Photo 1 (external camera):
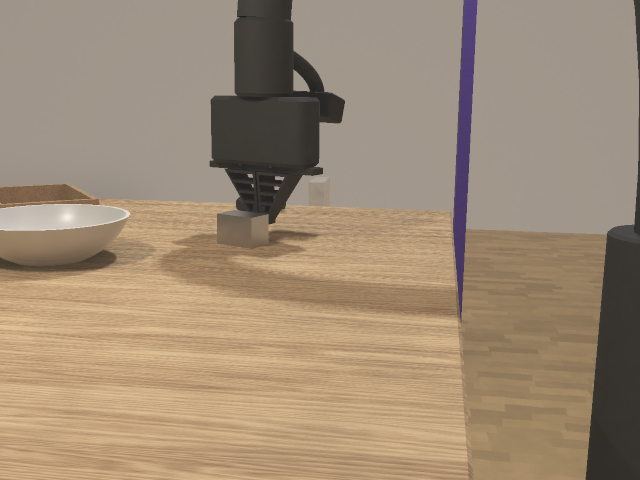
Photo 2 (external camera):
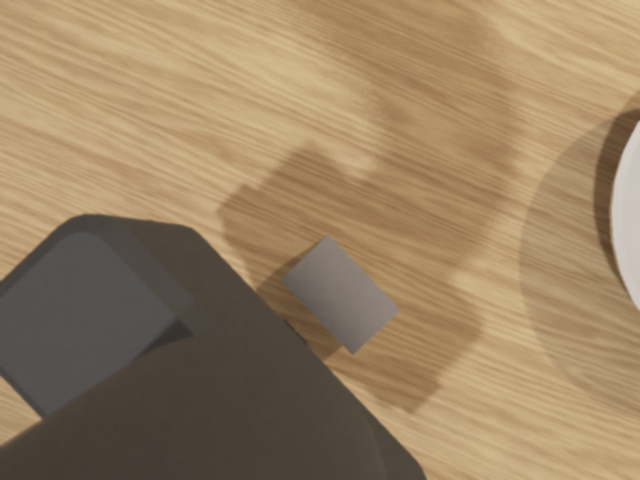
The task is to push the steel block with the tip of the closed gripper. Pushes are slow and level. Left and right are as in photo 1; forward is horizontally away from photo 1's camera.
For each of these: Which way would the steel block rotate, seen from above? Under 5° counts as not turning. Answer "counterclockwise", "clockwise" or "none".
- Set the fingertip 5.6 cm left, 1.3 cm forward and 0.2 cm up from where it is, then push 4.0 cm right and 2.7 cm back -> clockwise
